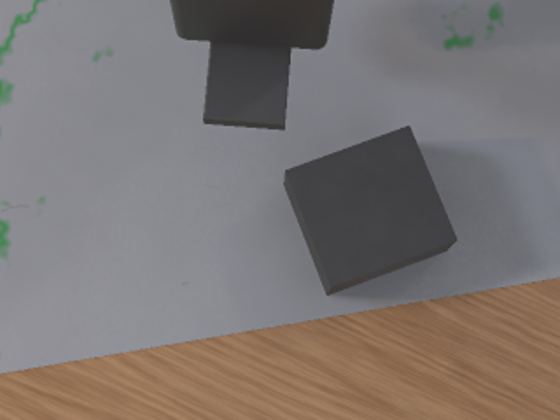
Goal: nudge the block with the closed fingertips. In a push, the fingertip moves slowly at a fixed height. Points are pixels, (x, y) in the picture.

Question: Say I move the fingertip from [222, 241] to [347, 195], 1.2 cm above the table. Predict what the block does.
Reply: It slides, and turns clockwise by about 30° (seen from above).
